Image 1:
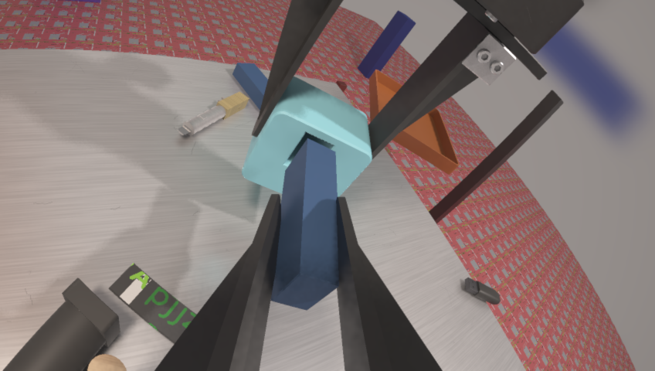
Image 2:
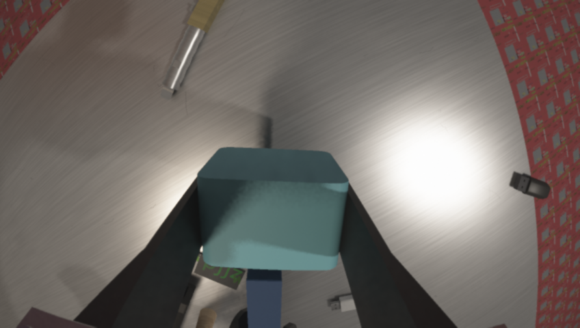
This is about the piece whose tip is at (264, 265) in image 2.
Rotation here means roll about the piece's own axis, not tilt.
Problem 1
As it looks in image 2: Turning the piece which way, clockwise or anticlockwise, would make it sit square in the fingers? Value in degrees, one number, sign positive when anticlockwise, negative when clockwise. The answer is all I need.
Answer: -27.8
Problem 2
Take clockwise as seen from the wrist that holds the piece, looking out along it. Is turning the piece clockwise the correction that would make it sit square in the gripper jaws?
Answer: no
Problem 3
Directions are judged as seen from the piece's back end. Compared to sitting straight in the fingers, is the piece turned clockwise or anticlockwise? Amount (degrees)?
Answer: 27.8° clockwise
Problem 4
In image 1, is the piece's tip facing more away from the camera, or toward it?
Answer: away
